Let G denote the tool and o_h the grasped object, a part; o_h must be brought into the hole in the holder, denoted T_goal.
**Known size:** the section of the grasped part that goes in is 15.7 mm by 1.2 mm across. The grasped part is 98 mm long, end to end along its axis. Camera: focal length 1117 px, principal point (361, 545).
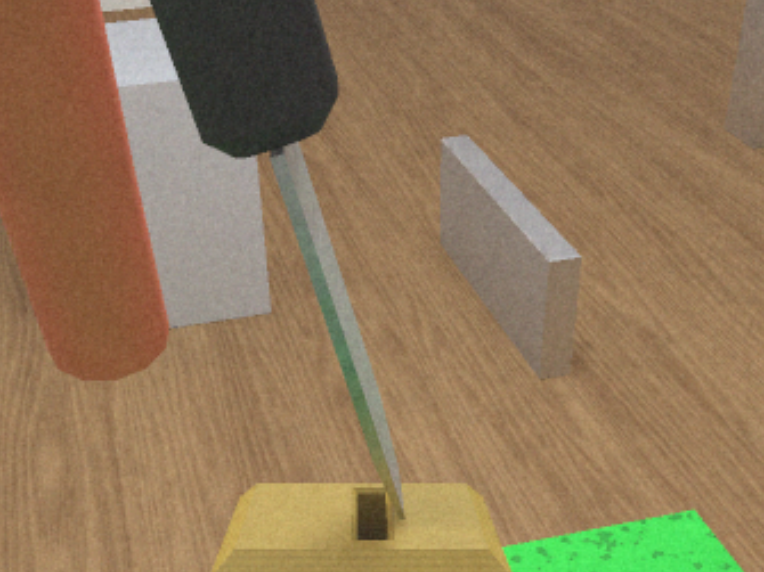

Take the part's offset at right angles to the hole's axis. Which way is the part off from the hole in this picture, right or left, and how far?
Right, 2.7 mm
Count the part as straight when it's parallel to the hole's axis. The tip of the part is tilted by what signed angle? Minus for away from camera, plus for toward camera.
-16°
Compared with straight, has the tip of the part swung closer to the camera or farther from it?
farther
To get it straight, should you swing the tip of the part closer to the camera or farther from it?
closer
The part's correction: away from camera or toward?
Toward the camera.
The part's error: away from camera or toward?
Away from the camera.
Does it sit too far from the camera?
Yes.
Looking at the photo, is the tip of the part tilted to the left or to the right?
To the right.
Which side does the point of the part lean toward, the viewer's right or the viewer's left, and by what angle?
The viewer's right, 16°
